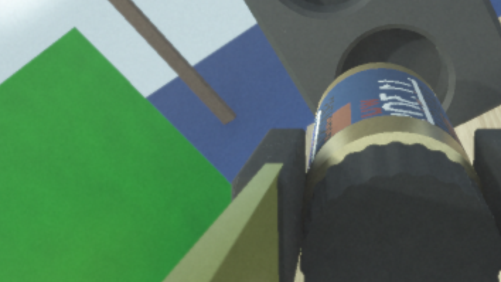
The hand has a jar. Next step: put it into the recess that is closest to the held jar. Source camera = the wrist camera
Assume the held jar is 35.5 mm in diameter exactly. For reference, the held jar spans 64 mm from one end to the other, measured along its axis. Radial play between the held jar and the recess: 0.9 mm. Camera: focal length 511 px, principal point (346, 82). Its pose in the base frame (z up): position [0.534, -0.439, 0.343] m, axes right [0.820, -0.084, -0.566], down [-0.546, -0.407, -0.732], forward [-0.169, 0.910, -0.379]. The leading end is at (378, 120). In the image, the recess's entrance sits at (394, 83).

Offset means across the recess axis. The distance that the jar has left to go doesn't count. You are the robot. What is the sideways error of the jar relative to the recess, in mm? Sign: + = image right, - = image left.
-8 mm

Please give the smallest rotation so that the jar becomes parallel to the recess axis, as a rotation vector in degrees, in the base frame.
[0, 0, 0]

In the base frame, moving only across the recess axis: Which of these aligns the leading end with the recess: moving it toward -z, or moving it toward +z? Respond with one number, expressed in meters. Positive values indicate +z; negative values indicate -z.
-0.002

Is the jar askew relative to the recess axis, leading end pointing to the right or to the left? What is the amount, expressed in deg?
0 degrees

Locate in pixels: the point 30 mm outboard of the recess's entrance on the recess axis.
(404, 115)

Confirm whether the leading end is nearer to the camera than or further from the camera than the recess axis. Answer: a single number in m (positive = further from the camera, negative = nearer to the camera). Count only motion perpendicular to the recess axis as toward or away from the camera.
0.000

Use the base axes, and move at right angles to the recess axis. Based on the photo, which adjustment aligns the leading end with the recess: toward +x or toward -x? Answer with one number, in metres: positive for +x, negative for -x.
0.007

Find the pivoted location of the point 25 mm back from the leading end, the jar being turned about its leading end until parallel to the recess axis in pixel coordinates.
(384, 159)

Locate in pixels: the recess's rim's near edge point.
(383, 31)

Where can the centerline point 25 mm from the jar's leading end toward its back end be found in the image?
(384, 159)

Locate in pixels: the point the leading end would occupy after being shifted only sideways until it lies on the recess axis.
(404, 114)

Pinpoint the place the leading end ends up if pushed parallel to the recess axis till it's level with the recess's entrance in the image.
(373, 89)

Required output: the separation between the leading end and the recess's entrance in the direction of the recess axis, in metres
0.029

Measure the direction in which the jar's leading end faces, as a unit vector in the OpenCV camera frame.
[0.00, -0.30, 0.96]
